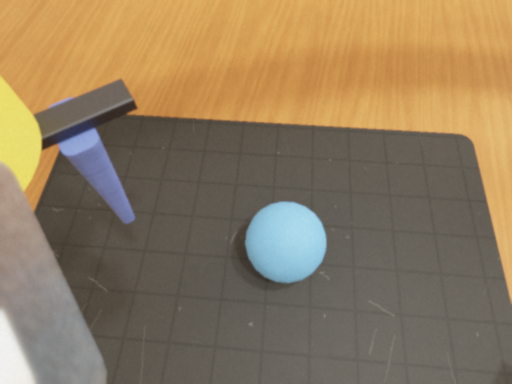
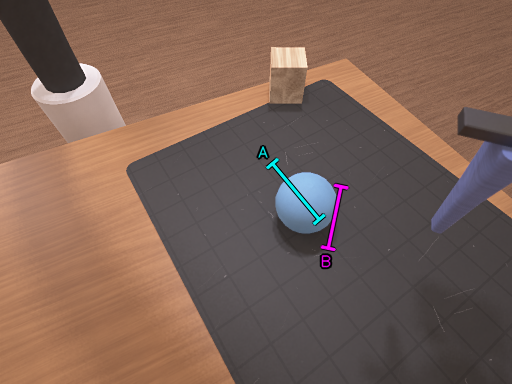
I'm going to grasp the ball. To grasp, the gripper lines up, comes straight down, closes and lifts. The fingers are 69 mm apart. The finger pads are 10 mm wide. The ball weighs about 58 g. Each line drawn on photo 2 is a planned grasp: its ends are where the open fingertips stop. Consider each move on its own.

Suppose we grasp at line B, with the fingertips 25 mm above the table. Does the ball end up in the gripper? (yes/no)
no

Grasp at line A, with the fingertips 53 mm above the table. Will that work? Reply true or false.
false
